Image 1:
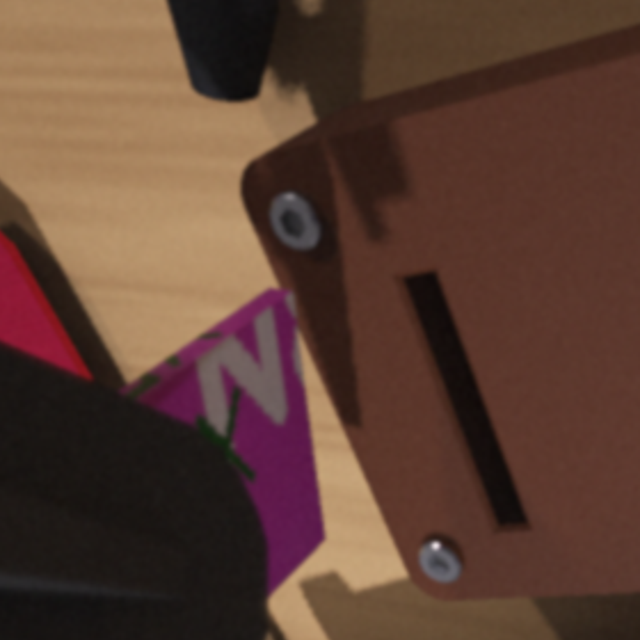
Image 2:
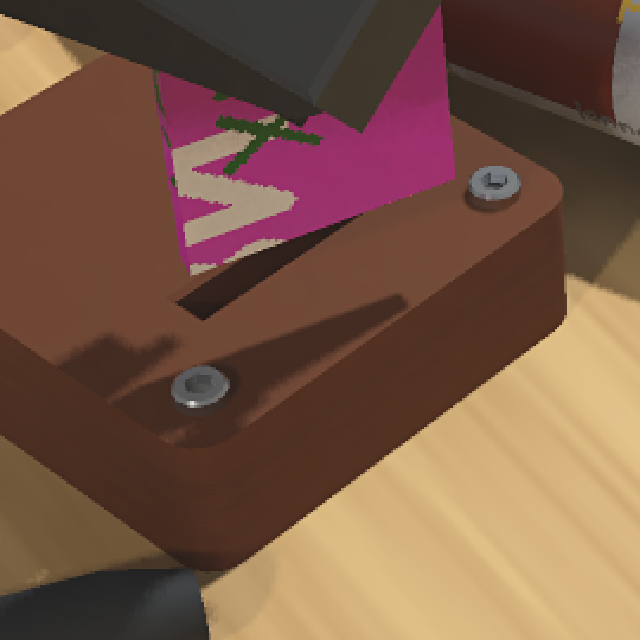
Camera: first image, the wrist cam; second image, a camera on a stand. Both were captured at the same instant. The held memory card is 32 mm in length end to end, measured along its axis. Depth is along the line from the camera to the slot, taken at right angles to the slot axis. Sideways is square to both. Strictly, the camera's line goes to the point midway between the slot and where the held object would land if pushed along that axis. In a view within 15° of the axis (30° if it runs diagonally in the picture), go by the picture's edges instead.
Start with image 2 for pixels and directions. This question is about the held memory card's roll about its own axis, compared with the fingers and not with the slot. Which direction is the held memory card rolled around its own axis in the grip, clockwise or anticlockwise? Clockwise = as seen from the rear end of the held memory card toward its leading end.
Clockwise
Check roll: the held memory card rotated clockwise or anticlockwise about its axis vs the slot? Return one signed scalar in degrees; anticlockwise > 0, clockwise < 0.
-19.4
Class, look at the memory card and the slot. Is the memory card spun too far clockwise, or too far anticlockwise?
clockwise
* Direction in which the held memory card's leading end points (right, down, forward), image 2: [-0.01, 0.78, 0.63]
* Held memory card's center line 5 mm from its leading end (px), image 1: [270, 447]
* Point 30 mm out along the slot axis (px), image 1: [299, 593]
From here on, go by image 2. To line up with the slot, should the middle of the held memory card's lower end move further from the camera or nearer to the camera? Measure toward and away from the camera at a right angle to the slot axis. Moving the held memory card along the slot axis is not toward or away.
Further
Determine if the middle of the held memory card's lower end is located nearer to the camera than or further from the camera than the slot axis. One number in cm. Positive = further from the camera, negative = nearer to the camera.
-1.09
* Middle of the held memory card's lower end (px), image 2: [320, 221]
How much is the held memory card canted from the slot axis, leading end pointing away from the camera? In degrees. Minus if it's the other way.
0.5
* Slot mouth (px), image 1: [466, 409]
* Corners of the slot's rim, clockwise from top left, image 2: [174, 298], [386, 157], [414, 173], [202, 316]
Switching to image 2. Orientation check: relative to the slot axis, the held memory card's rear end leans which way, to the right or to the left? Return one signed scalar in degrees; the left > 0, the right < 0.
1.2
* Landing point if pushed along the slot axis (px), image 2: [329, 314]
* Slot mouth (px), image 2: [297, 234]
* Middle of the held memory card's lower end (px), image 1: [301, 421]
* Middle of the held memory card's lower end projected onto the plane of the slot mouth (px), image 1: [359, 369]
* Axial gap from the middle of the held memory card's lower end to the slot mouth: 1.05 cm
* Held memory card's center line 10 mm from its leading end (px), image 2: [309, 129]
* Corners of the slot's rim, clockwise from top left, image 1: [399, 279], [433, 272], [526, 526], [495, 528]
